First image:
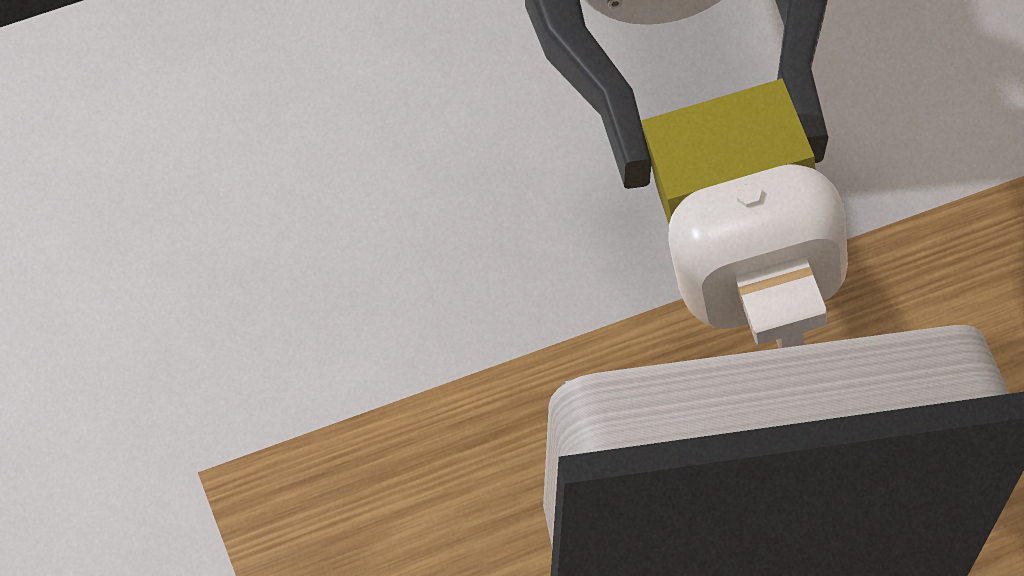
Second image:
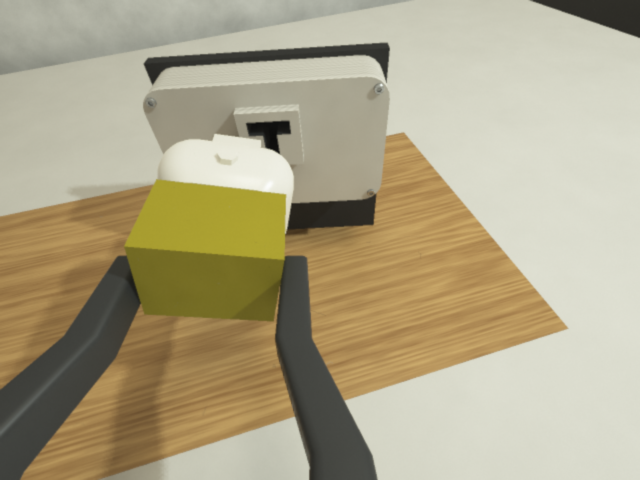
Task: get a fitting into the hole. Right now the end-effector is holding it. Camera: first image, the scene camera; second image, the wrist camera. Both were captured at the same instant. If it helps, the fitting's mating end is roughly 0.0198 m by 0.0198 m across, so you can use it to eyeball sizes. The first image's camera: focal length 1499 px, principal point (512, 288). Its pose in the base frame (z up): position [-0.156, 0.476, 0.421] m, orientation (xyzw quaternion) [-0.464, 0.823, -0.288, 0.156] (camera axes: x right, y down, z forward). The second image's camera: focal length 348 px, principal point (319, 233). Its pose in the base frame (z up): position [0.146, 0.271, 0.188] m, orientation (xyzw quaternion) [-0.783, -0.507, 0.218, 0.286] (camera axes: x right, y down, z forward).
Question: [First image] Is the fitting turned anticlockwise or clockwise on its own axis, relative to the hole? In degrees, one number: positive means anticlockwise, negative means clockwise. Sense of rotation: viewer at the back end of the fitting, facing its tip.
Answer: -14

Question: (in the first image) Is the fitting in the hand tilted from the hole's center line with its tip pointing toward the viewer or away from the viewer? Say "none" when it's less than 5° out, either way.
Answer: none

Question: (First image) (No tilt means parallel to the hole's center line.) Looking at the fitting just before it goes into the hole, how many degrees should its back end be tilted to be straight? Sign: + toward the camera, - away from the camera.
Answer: -3°

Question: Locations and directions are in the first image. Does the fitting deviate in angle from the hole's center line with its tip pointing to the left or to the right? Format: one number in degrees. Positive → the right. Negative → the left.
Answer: 1

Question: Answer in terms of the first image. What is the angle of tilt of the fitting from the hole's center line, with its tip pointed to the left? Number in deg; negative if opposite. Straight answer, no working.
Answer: -1
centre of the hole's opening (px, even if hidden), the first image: (754, 388)
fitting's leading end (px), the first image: (792, 340)
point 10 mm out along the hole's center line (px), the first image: (744, 357)
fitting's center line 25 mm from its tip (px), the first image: (765, 266)
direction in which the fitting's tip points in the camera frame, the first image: [0.20, 0.80, -0.56]
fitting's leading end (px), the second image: (238, 155)
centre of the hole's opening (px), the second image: (271, 140)
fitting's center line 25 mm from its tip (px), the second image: (230, 189)
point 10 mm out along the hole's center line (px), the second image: (269, 152)
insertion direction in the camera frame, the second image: [-0.02, -0.74, 0.67]
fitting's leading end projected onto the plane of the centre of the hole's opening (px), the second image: (241, 140)
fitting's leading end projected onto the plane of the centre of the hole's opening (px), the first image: (806, 378)
